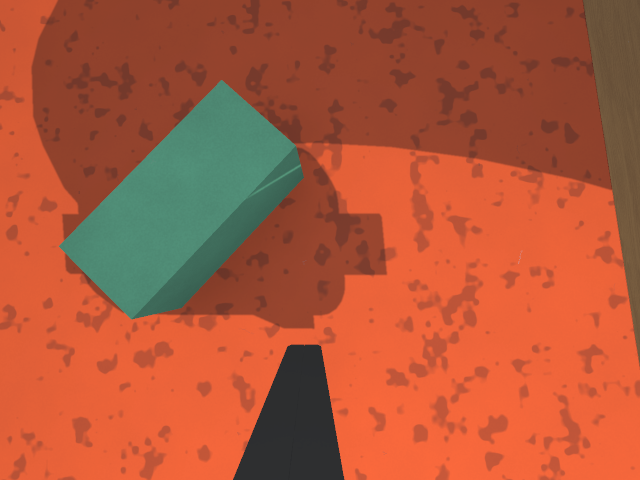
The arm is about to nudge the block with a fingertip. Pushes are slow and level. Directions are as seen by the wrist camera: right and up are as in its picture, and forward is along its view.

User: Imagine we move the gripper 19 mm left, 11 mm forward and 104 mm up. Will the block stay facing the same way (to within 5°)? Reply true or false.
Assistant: false
